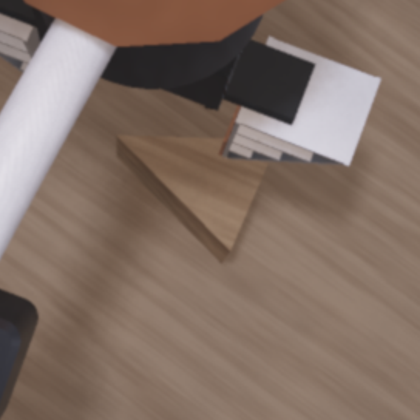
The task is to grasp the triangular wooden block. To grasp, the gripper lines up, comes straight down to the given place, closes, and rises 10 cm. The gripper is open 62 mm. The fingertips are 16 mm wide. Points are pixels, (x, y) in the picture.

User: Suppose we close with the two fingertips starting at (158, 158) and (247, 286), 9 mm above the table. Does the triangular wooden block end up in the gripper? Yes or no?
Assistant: No
